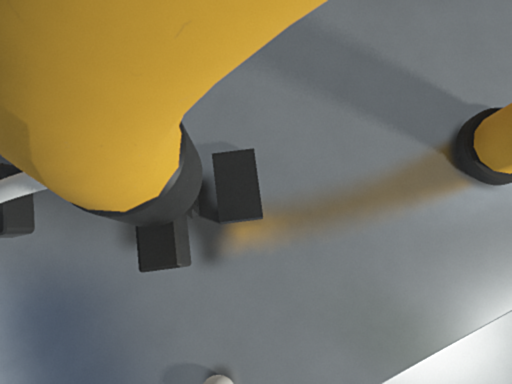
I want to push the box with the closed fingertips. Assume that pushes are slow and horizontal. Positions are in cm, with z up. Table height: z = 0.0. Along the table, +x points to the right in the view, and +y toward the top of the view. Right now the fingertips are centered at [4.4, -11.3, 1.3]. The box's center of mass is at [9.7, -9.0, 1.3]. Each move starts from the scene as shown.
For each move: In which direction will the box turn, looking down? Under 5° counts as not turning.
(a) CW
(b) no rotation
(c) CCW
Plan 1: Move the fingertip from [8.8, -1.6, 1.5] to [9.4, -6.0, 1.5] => b
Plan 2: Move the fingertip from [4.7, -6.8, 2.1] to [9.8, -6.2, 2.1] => a
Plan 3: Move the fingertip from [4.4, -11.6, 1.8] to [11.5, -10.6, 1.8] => c
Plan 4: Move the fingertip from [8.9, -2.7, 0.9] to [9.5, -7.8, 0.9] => b
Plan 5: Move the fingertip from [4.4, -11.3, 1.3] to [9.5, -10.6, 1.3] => c
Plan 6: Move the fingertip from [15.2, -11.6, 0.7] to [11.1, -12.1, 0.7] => a
